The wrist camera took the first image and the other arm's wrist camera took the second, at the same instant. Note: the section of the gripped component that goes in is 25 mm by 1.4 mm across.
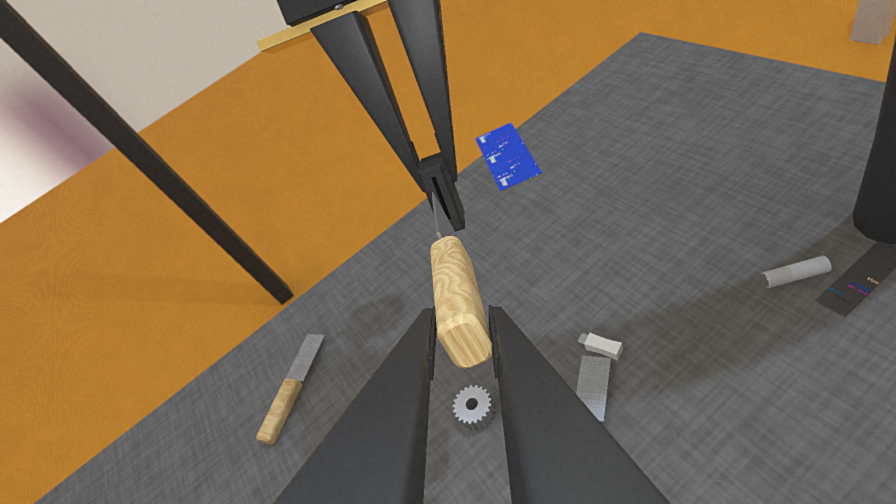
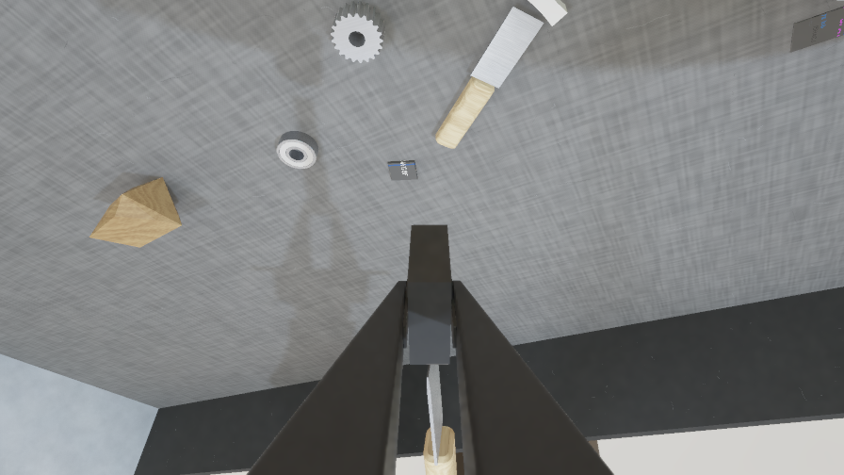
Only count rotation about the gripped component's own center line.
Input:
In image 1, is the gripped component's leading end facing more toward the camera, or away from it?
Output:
away

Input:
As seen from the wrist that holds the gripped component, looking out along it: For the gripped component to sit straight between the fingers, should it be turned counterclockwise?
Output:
no
